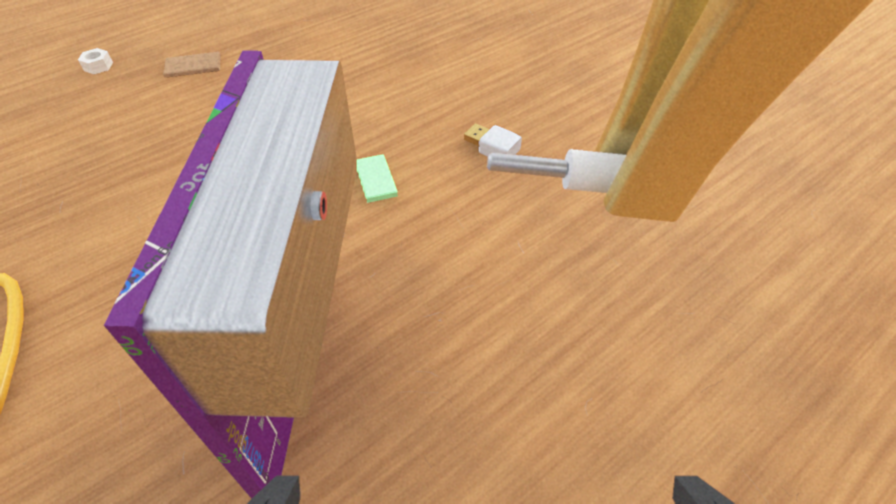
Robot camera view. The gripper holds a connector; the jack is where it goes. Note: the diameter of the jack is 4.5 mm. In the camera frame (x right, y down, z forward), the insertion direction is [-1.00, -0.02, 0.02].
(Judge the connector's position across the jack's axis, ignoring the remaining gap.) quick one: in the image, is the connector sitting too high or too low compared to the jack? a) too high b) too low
a
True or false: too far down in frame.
False
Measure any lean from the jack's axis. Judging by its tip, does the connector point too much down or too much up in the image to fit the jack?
up
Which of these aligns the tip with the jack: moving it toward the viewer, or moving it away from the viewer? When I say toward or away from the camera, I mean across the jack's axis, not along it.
away
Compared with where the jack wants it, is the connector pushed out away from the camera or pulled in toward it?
Pulled in
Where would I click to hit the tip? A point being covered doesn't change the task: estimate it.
(487, 161)
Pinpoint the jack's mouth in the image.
(323, 205)
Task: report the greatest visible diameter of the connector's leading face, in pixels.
13
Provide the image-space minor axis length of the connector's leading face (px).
1
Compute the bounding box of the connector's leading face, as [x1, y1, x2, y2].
[486, 155, 488, 167]
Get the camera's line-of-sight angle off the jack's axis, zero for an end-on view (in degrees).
76
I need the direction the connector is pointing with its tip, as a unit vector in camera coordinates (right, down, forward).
[-1.00, -0.10, -0.03]
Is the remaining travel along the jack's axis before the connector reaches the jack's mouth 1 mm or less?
no
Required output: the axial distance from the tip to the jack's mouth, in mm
41.4
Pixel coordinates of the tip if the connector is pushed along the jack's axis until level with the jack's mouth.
(303, 158)
